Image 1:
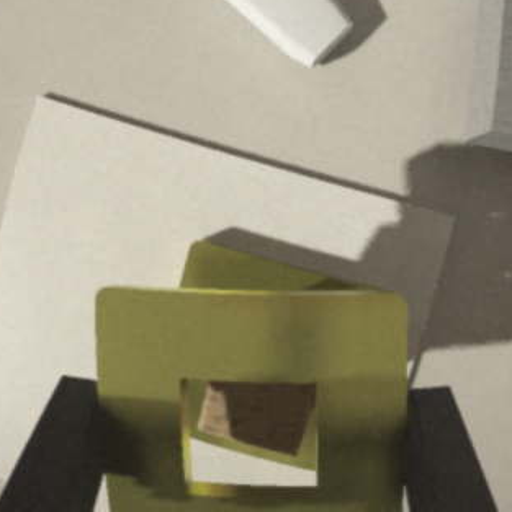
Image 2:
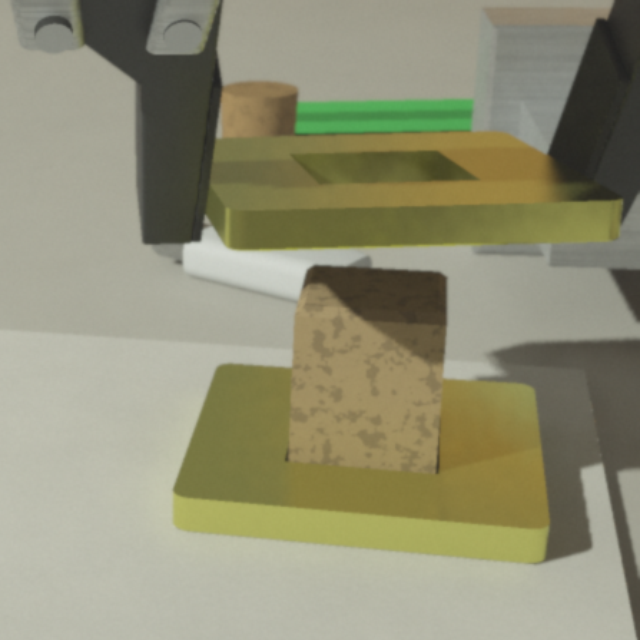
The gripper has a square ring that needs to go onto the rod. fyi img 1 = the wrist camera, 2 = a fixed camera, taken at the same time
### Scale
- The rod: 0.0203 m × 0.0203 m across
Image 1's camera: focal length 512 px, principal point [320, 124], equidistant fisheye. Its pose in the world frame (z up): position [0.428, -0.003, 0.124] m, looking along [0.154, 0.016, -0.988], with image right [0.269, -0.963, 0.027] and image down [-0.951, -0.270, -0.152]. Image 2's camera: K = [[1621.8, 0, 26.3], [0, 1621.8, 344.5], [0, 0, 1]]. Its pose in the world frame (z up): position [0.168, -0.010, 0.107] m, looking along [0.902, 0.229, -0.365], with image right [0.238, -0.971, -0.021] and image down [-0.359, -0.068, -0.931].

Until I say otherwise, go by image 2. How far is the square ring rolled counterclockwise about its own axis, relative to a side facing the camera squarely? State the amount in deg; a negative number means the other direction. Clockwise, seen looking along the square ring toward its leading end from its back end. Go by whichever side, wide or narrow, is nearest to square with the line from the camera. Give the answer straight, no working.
14

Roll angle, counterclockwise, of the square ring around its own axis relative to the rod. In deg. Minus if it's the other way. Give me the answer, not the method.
16

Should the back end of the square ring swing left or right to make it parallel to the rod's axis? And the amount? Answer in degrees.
right, 1°

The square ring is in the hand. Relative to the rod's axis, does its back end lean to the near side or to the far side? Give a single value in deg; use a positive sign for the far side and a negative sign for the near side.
4

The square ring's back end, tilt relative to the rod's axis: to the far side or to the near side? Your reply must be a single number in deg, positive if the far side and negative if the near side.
4

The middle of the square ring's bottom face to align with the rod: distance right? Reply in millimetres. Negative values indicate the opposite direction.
0.0
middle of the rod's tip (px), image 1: [258, 403]
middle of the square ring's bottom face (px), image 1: [251, 431]
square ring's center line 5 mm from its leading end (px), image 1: [248, 442]
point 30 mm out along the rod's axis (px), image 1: [239, 482]
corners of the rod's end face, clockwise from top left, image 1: [224, 349], [316, 374], [292, 453], [202, 428]
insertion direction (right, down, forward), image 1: [-0.03, 0.15, 0.99]
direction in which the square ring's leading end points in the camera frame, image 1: [-0.03, 0.22, 0.98]
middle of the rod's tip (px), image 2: [373, 287]
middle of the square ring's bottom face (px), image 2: [379, 203]
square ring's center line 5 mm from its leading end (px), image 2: [380, 168]
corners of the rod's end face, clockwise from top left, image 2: [314, 264], [439, 271], [438, 313], [304, 305]
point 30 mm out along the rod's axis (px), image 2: [386, 76]
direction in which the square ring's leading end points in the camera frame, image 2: [0.02, 0.95, 0.30]
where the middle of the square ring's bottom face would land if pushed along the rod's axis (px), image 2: [373, 288]
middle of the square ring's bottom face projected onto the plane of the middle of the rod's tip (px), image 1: [258, 404]
